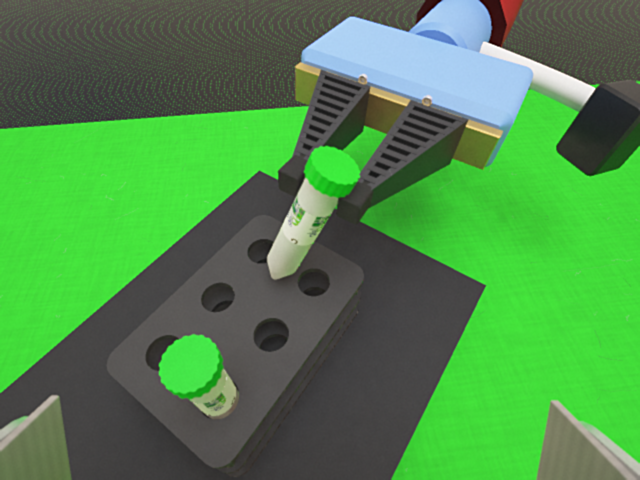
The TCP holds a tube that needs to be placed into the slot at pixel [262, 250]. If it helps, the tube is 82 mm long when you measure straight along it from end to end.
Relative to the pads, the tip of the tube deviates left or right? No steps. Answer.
Left

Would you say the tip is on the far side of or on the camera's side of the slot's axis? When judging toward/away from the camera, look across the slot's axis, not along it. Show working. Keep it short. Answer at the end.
Tip at (274, 276), slot at (262, 250)
Gap along the axis ≈ 1.3 mm
Pushed straight in, it lands at (275, 277)
Its miss has a component of 28.6 px towards the camera
Scale that way ≈ 1.49 px/mm
Offset = 28.6 / 1.49 = 19.2 mm
Answer: Camera's side
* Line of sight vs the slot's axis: 37°
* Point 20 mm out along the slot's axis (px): (257, 228)
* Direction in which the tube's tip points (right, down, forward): [-0.37, 0.58, 0.73]
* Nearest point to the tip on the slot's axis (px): (262, 249)
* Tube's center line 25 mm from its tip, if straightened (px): (269, 248)
